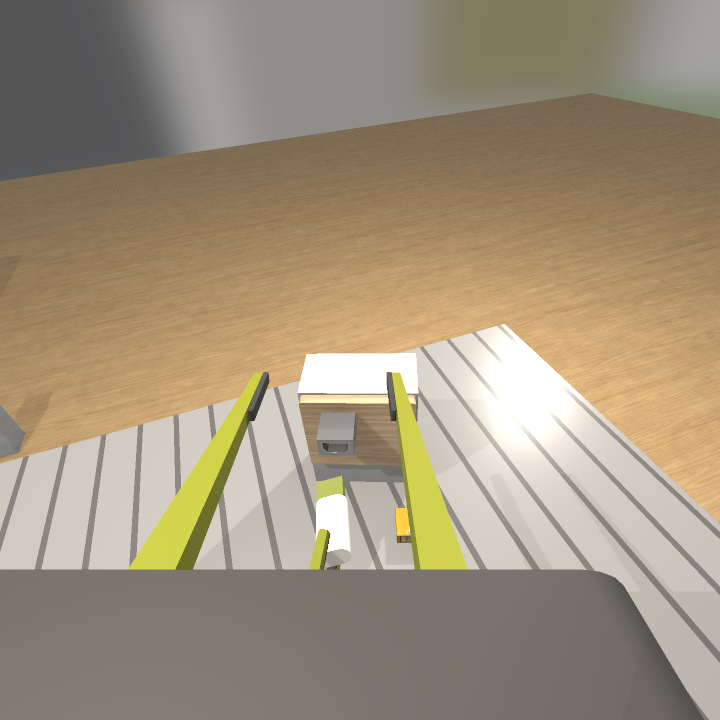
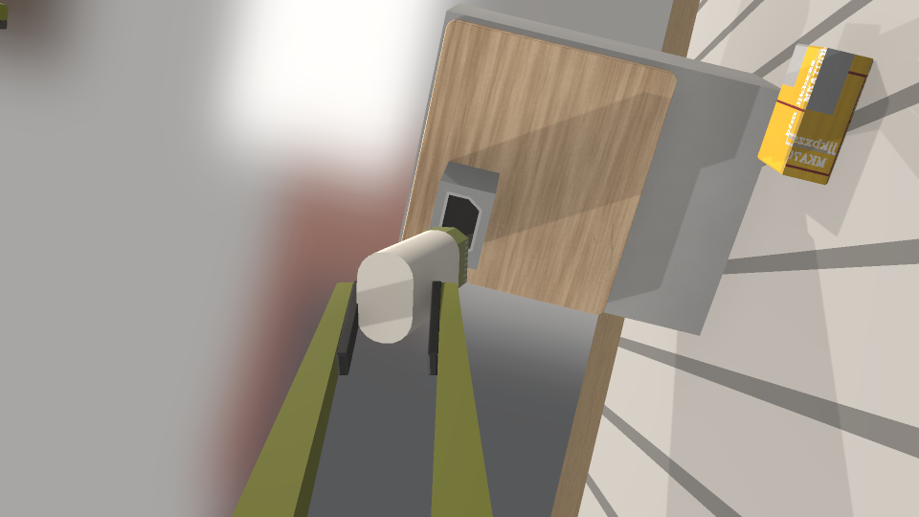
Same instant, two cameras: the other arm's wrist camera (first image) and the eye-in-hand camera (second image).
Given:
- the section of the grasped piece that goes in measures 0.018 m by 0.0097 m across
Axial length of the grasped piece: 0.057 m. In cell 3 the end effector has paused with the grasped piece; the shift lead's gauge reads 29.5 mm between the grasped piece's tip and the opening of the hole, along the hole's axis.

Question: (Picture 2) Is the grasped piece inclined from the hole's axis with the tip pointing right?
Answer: yes
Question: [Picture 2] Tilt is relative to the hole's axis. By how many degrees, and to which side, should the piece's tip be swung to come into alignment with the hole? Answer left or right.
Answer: 11.7 degrees, left
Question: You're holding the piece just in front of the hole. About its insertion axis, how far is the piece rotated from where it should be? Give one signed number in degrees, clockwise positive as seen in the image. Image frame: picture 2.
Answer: -12.3°
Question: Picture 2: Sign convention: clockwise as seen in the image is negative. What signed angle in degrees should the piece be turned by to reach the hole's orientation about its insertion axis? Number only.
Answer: -12.3
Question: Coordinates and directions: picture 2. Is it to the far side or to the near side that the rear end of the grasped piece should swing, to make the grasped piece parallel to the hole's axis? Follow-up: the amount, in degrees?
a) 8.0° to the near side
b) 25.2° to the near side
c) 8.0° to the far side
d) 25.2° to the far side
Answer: c
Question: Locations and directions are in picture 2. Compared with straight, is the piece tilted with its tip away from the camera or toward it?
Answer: It's tilted with its tip away from the camera.
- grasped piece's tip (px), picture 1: (331, 483)
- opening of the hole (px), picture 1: (335, 447)
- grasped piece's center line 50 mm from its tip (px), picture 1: (333, 548)
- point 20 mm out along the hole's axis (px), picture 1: (332, 471)
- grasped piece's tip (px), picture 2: (451, 258)
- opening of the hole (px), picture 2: (458, 226)
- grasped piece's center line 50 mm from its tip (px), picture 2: (394, 292)
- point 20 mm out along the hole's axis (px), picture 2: (452, 246)
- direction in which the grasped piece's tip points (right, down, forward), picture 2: [0.25, -0.15, 0.96]
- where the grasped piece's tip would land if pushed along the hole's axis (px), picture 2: (461, 226)
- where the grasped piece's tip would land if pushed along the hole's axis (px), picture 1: (335, 448)
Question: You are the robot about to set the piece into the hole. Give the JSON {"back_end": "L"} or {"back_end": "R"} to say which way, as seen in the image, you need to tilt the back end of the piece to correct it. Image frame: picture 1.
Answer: {"back_end": "L"}
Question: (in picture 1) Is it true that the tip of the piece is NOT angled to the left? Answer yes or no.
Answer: no
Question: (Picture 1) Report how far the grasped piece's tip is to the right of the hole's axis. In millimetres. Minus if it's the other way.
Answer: 0.1
